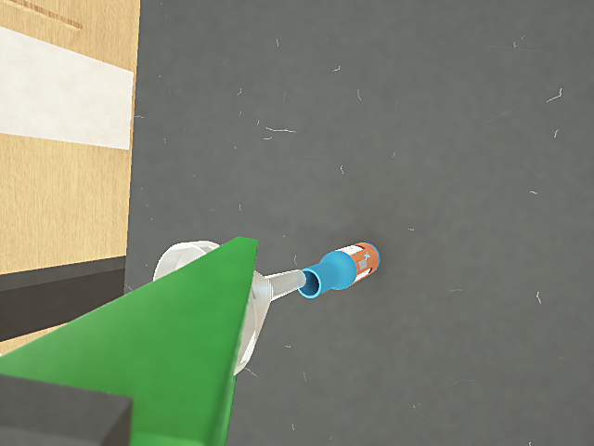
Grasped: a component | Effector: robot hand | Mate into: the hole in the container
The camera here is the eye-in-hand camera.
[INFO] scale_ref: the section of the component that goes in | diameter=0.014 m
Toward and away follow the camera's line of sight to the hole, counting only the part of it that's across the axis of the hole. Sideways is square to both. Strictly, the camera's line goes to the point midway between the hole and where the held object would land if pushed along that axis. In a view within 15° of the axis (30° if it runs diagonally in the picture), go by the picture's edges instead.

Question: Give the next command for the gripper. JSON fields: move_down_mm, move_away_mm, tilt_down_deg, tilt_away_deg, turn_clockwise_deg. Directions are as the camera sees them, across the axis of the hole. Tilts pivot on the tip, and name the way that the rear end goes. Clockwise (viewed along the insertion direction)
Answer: {"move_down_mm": 5.0, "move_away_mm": -4.6, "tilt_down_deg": 2, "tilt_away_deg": -2, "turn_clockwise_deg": 0}

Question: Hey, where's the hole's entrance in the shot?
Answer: [308, 283]

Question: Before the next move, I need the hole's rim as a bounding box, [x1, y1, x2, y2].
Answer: [297, 270, 319, 295]

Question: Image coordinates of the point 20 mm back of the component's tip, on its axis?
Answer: [278, 285]

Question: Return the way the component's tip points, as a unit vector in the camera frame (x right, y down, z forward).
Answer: [0.59, -0.04, 0.80]

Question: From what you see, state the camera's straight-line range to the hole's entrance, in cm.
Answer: 19.1 cm

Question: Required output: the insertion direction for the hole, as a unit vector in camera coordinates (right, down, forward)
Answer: [0.56, -0.07, 0.83]

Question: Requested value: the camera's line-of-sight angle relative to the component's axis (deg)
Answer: 38

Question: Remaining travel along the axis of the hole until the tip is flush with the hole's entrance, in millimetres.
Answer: 1 mm

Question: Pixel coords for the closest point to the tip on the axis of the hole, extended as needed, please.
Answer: [307, 283]

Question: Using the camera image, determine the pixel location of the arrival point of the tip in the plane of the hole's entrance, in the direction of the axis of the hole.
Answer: [299, 278]

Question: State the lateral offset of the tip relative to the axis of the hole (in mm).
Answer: 7
